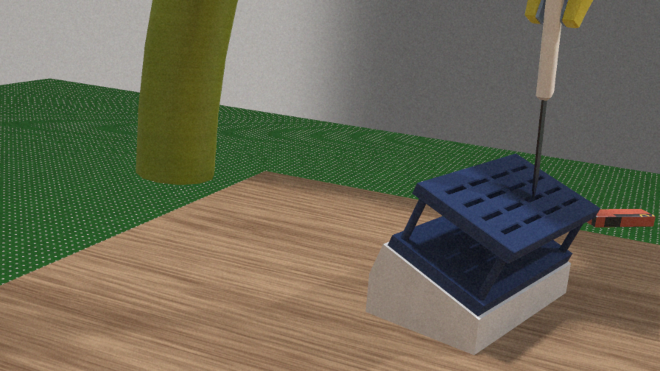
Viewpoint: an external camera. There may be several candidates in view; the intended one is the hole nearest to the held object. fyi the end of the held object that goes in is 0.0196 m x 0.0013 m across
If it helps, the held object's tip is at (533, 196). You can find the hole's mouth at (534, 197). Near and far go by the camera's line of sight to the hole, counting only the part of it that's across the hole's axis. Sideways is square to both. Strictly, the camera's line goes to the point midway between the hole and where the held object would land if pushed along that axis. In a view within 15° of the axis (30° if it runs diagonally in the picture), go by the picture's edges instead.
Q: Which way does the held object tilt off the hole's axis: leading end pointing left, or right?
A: Right
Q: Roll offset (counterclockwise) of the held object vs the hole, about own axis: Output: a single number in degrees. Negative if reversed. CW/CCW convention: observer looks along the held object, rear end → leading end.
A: 18.8
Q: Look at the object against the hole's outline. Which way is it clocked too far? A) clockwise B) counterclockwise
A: B
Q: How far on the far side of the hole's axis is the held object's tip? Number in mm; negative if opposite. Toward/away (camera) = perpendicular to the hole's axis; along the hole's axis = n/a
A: -1.9
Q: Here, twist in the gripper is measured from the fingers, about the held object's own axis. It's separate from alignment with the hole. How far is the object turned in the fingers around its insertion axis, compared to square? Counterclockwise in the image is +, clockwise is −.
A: 18.8°
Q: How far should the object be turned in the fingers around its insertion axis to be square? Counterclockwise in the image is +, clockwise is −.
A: -18.8°
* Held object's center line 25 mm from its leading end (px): (538, 157)
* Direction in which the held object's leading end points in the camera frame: [-0.01, 0.94, 0.35]
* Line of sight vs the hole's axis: 68.4°
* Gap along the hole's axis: 1.5 mm
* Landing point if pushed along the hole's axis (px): (532, 198)
